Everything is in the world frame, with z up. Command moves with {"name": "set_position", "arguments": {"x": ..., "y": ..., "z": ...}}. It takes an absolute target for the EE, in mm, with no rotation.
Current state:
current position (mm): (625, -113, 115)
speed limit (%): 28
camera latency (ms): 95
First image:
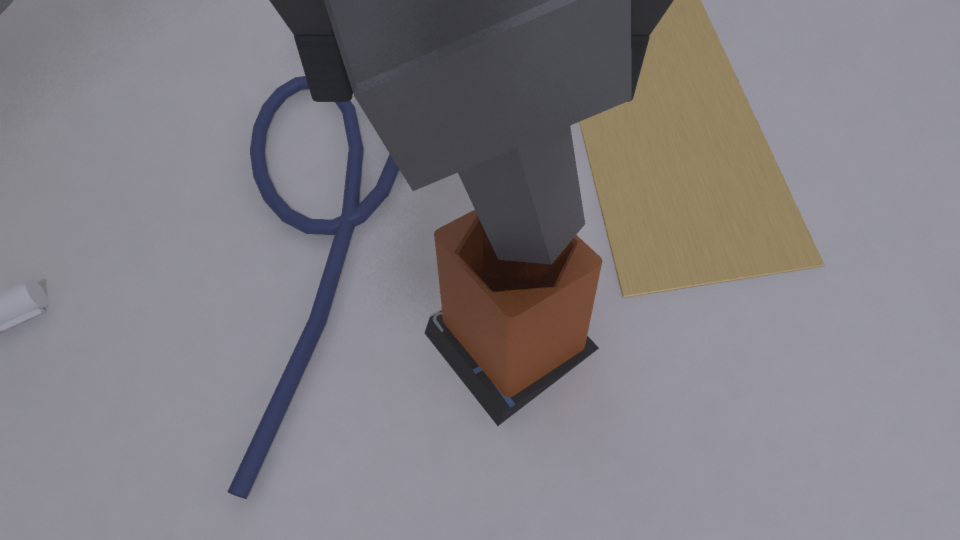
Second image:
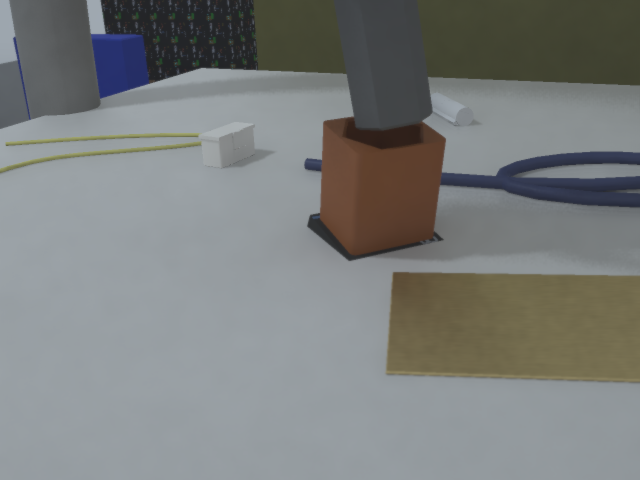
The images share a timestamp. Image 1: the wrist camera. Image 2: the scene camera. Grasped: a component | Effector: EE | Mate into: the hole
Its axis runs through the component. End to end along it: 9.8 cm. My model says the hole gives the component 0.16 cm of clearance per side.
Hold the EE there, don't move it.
{"name": "set_position", "arguments": {"x": 625, "y": -113, "z": 115}}
